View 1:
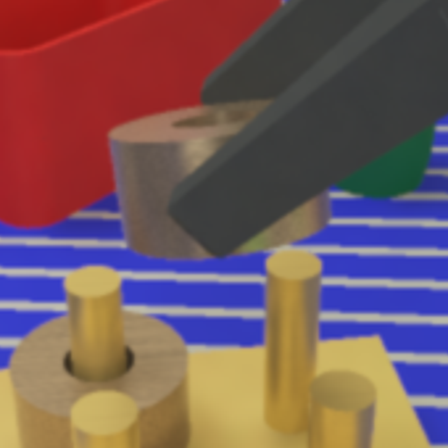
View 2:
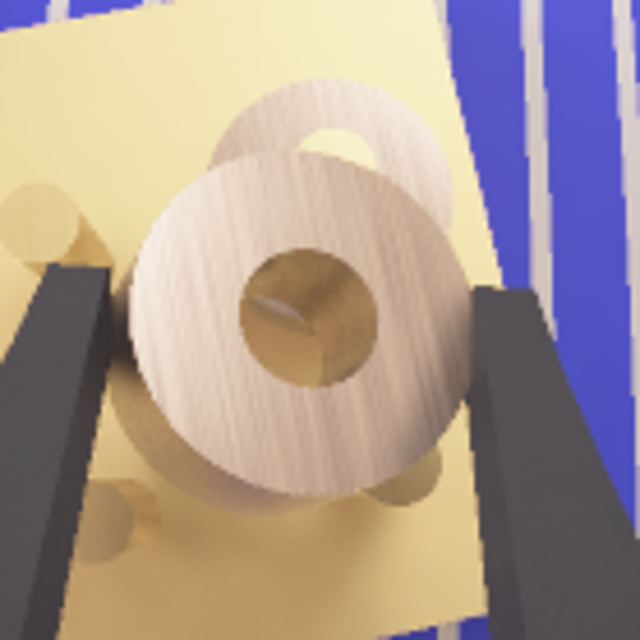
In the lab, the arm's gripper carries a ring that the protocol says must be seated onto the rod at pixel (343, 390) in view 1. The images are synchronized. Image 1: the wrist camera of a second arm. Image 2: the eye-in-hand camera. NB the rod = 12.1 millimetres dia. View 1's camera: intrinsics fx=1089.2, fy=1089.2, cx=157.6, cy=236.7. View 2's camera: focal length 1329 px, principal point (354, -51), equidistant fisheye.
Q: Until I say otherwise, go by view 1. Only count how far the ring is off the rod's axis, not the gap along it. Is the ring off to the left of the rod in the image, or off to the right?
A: It's off to the left.

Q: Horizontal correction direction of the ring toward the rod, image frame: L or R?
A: R

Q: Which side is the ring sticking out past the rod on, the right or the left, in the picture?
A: left

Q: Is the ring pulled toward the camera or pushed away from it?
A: pushed

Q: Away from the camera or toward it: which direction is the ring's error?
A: Away from the camera.

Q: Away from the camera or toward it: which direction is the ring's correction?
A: Toward the camera.

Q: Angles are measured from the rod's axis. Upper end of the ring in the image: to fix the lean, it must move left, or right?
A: right

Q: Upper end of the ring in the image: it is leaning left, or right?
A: left

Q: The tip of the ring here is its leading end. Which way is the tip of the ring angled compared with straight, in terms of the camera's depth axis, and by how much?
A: Toward the camera, 15°
